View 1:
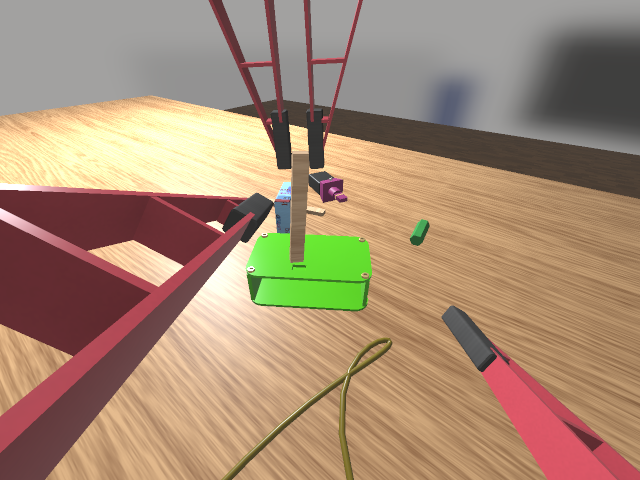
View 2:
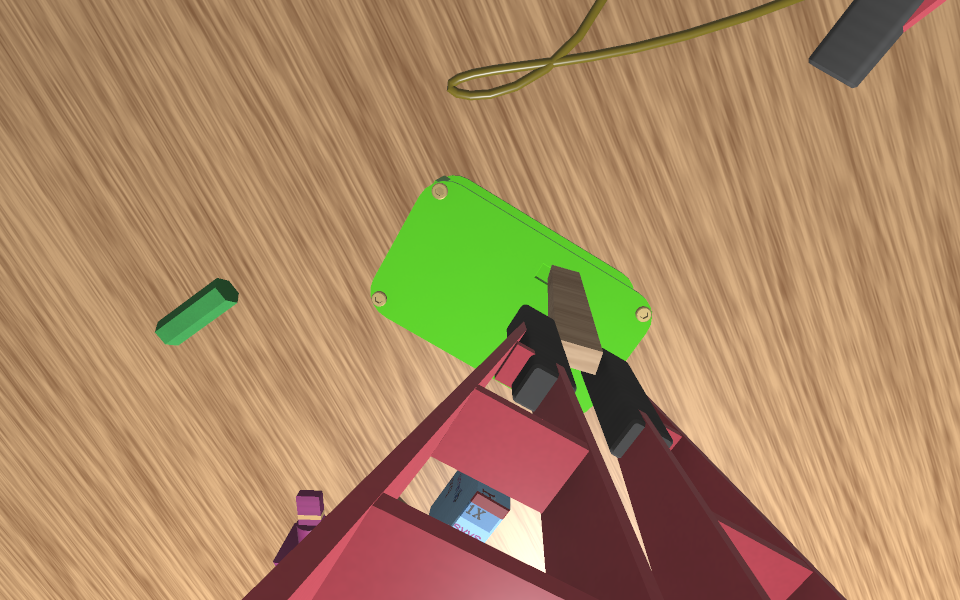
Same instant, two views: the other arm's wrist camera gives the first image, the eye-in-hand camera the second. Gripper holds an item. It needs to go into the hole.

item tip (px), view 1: (296, 260)
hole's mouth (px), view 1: (299, 267)
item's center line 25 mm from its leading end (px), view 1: (297, 232)
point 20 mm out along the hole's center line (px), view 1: (298, 246)
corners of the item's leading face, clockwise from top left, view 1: (289, 258), (302, 257), (303, 261), (290, 262)
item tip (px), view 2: (563, 275)
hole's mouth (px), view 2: (551, 277)
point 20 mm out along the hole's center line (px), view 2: (555, 292)
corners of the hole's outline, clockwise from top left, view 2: (543, 264), (567, 278), (558, 291), (535, 276)
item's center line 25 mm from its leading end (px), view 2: (566, 292)
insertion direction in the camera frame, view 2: [0.06, -0.28, 0.96]
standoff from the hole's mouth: 11.2 mm
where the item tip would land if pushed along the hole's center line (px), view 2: (560, 268)
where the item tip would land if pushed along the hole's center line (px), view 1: (297, 271)
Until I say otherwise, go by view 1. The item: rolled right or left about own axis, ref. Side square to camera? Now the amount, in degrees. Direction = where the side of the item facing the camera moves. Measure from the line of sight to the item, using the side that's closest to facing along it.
Unclear from this view: probably between 0° and 29° right. I'd look again from closer, or from another side.
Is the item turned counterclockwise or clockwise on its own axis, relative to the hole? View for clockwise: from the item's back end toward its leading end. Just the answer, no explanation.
counterclockwise
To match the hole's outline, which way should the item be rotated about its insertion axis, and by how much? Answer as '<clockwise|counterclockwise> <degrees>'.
clockwise 16
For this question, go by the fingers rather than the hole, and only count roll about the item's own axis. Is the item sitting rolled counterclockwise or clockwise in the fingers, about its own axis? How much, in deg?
16° counterclockwise
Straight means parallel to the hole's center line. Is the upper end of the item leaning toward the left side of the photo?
No
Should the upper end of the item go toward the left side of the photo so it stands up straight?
Yes
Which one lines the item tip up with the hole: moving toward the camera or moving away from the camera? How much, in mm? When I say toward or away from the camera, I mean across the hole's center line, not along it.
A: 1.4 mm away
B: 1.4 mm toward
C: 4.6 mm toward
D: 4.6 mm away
D
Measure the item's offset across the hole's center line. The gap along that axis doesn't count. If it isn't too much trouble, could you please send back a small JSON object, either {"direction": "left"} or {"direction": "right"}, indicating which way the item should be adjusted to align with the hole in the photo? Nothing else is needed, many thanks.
{"direction": "right"}
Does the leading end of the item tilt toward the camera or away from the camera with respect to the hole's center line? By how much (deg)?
1° away
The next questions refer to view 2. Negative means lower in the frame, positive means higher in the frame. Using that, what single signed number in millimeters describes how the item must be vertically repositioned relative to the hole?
-3.6 mm
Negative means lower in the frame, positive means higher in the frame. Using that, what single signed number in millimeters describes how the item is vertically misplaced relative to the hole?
+3.6 mm
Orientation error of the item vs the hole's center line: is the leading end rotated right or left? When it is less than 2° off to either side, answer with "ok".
right
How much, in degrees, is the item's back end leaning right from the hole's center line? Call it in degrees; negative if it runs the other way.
-3
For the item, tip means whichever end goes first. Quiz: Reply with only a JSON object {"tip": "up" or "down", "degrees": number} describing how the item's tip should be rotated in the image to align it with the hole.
{"tip": "up", "degrees": 2}
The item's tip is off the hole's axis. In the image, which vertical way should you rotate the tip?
Up
